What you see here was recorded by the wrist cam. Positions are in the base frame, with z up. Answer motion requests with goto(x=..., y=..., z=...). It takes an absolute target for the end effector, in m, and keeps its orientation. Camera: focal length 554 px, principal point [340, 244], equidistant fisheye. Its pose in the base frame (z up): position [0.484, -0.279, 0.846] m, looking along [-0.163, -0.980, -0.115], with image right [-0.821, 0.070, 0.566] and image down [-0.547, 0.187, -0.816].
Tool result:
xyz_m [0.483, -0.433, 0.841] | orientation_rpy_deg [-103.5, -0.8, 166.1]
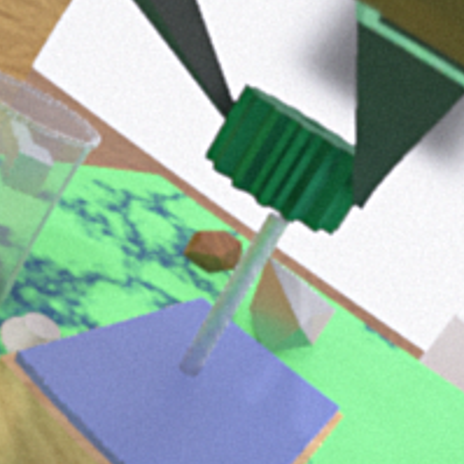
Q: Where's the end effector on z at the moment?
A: 0.841 m
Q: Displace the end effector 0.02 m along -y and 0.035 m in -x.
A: goto(x=0.448, y=-0.453, z=0.841)
